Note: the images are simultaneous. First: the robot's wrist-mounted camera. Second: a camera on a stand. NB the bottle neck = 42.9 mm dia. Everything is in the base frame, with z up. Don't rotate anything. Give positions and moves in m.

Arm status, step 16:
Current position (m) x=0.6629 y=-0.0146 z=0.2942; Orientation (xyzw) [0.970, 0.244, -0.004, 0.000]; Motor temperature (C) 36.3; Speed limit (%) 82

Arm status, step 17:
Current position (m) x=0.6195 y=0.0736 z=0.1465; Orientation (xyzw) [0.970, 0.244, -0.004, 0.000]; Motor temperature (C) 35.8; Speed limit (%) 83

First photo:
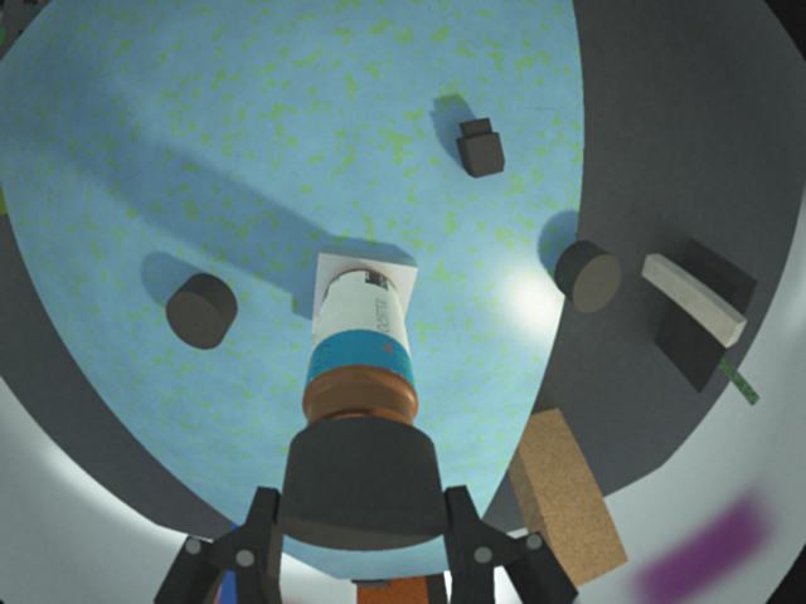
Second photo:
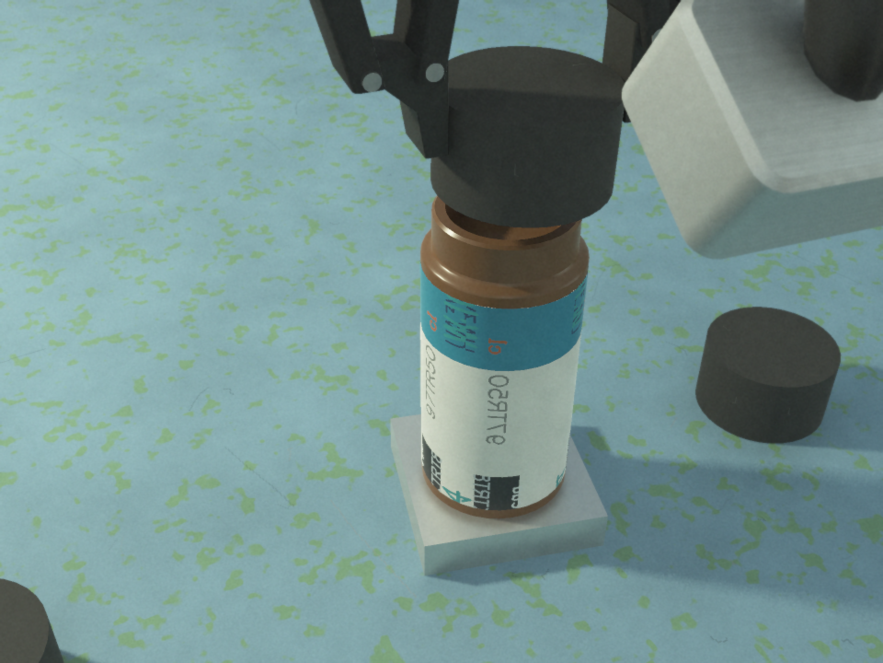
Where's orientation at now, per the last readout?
[0.970, 0.244, -0.004, 0.000]
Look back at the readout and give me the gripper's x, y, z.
x=0.6195 y=0.0736 z=0.1465
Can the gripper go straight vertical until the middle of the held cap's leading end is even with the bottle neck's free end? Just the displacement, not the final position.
x=0.0000 y=0.0000 z=-0.0138
